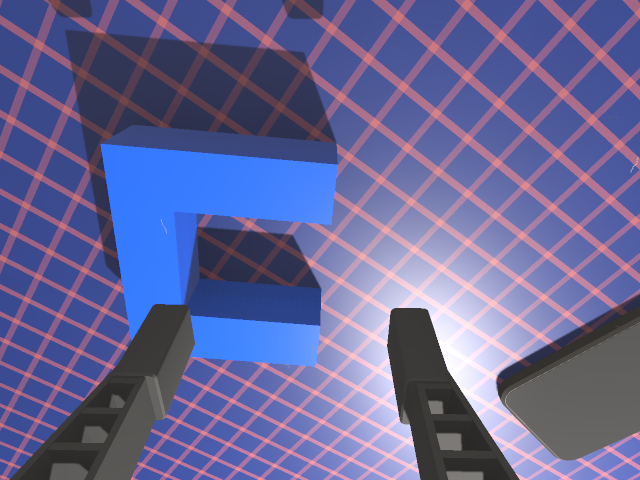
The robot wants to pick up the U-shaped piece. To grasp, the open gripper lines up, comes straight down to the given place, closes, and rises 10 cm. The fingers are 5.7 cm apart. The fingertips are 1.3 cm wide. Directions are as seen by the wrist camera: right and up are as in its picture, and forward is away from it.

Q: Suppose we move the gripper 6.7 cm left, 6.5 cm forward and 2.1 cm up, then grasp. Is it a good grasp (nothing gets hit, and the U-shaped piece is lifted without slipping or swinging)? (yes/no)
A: yes

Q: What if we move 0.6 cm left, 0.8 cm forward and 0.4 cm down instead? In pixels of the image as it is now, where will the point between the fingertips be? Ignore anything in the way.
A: [273, 334]

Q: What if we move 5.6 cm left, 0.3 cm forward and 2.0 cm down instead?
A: [104, 392]
